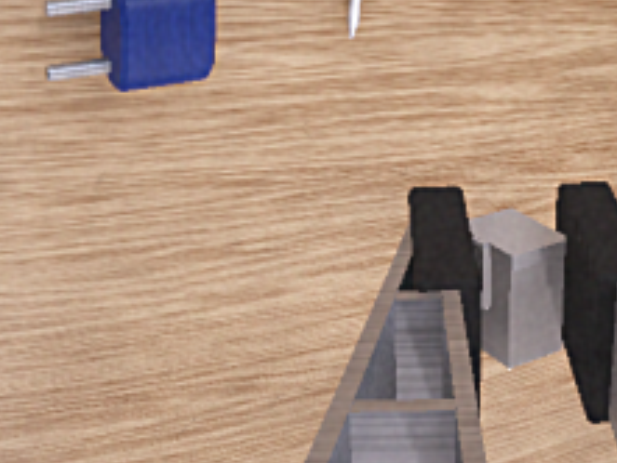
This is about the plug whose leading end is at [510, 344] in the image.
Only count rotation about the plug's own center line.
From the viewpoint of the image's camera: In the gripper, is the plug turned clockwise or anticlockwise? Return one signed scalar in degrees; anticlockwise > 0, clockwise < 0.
29.8
